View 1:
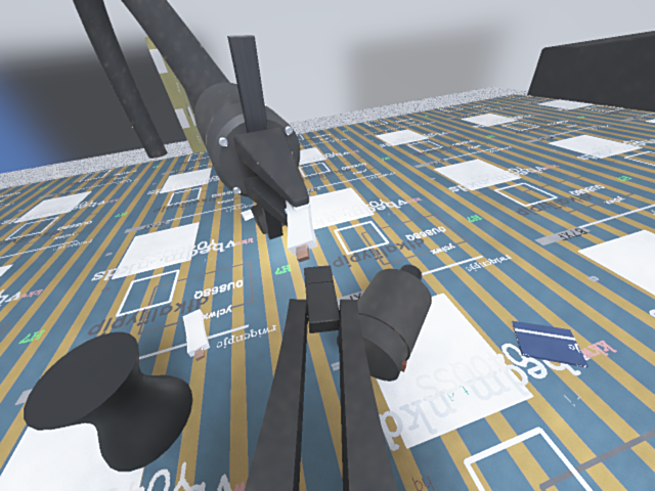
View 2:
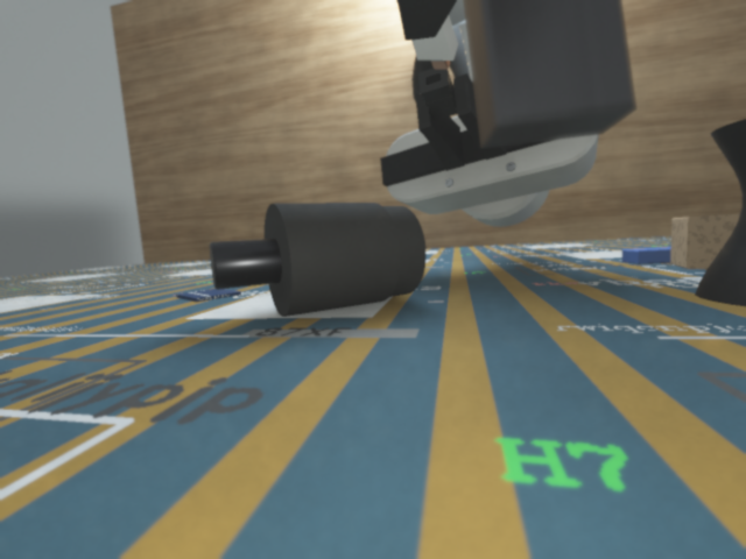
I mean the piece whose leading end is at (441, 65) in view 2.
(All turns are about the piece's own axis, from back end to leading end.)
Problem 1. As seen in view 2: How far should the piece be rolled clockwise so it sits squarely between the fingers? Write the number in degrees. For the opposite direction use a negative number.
-22

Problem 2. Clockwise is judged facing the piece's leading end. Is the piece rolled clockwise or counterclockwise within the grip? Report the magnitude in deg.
22° counterclockwise

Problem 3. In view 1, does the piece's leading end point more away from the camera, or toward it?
toward

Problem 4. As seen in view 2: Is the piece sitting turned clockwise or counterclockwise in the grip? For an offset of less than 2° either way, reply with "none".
clockwise

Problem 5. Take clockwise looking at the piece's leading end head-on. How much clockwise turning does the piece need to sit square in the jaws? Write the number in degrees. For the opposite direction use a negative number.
22
